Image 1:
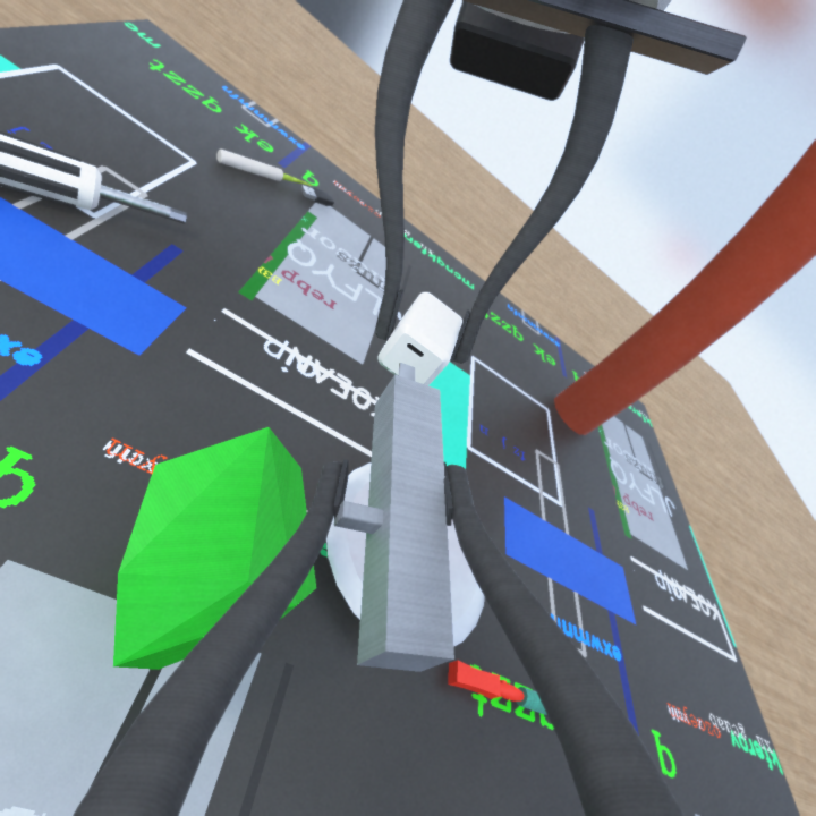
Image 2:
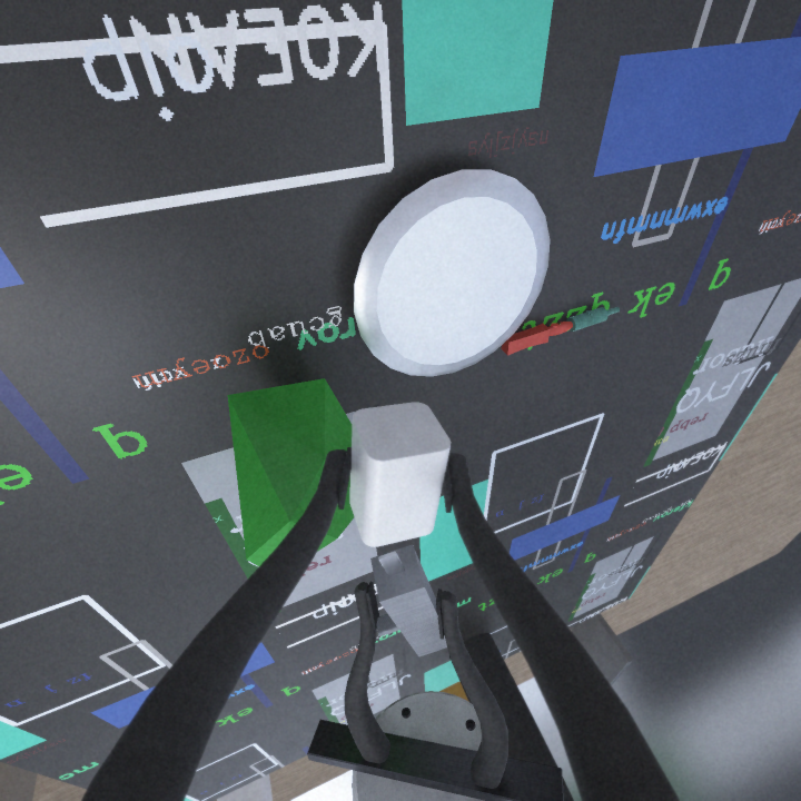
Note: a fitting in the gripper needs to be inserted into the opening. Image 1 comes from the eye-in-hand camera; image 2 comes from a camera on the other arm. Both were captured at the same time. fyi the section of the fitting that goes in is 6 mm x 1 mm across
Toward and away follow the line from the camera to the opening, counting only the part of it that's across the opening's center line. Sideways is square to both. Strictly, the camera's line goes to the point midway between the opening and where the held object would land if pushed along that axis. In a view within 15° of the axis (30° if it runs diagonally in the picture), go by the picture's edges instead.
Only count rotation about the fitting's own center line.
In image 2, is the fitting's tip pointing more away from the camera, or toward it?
toward
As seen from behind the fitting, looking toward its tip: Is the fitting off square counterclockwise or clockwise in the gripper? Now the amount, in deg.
24 deg clockwise
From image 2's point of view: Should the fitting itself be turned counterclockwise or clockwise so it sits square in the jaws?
clockwise
